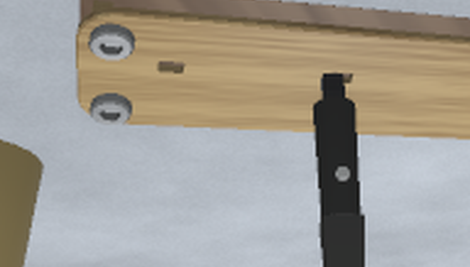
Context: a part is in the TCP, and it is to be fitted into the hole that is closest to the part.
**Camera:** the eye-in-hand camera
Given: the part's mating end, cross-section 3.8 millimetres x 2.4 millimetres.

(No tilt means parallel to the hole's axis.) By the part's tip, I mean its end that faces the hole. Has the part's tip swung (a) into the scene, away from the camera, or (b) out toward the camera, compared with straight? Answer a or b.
b

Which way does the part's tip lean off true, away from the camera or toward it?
Toward

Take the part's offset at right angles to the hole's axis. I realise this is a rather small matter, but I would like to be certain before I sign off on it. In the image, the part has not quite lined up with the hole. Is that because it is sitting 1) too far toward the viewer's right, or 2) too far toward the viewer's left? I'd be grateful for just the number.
2

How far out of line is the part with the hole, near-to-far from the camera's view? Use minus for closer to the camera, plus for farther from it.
-1.0 mm

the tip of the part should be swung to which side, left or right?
left

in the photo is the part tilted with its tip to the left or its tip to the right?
right

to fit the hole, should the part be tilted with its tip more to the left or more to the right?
left
